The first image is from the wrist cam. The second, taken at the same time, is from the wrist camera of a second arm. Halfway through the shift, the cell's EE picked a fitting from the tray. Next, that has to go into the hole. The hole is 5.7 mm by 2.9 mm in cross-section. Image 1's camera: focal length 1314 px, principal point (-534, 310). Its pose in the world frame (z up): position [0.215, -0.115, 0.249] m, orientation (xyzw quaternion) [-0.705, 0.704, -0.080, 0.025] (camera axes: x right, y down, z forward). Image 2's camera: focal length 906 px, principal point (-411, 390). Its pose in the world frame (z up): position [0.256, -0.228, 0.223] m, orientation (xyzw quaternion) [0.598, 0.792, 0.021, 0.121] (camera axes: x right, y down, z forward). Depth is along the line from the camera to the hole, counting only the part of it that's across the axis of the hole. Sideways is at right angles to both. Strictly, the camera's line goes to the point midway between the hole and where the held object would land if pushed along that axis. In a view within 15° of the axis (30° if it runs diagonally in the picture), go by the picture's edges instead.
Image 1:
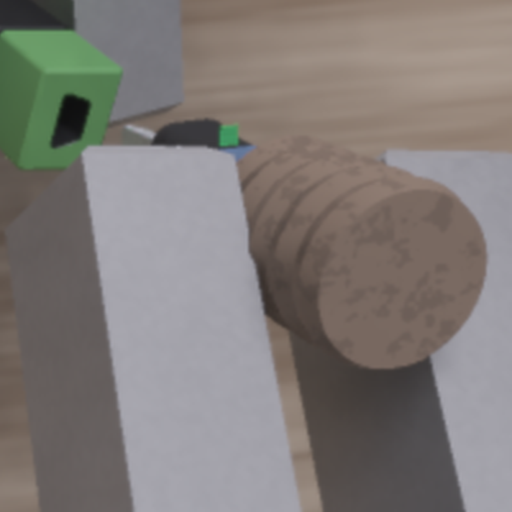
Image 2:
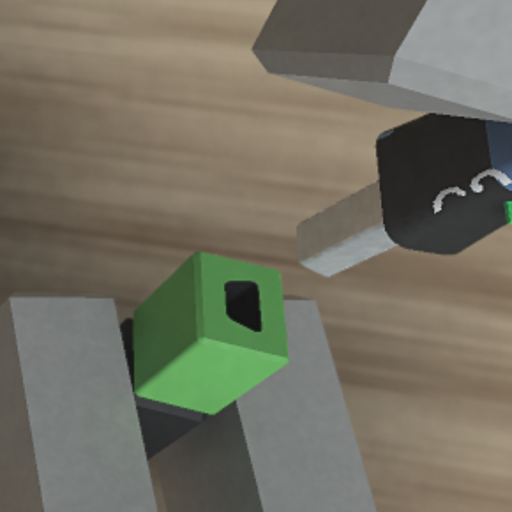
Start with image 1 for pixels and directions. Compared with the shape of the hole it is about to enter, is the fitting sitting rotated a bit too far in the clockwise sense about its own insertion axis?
No
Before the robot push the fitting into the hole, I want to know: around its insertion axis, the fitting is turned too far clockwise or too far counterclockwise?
Too far counterclockwise
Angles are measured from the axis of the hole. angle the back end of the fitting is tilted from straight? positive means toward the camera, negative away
+11°
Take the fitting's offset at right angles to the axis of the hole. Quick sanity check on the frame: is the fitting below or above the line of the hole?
Above
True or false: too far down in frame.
False
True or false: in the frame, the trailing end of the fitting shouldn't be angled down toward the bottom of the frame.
False
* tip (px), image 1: (134, 151)
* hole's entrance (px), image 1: (71, 121)
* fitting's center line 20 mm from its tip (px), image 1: (257, 211)
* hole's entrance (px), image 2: (242, 303)
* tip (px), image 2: (311, 246)
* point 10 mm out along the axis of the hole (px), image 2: (325, 234)
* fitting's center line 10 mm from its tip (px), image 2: (429, 187)
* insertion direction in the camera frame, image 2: [-0.04, 0.47, 0.88]
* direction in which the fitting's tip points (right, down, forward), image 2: [-0.06, 0.26, 0.96]
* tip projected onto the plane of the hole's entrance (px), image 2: (232, 311)
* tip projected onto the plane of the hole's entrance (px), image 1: (84, 109)
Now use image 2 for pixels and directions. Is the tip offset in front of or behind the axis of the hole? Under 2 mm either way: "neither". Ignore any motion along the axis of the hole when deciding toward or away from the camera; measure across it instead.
neither
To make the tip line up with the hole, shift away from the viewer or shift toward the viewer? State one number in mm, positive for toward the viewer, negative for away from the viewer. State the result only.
-2
